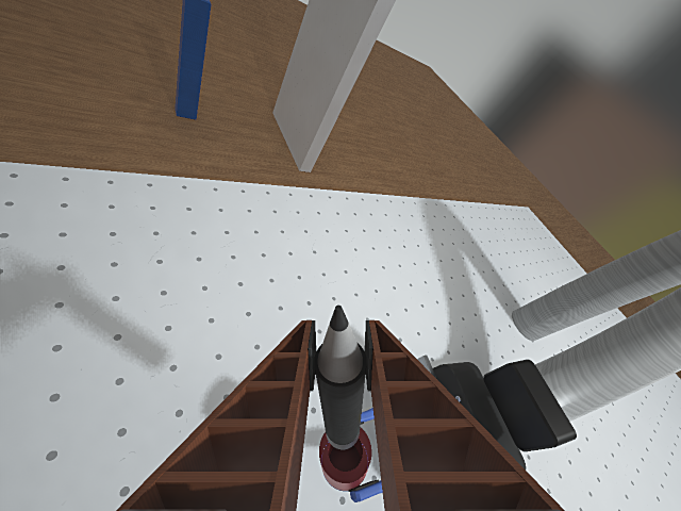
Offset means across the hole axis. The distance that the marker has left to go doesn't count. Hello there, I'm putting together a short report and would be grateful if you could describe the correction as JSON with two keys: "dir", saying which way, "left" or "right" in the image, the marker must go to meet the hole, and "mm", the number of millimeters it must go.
{"dir": "right", "mm": 1.9}
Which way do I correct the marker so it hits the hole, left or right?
right
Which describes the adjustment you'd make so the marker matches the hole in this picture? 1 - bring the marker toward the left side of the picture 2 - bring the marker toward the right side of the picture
2
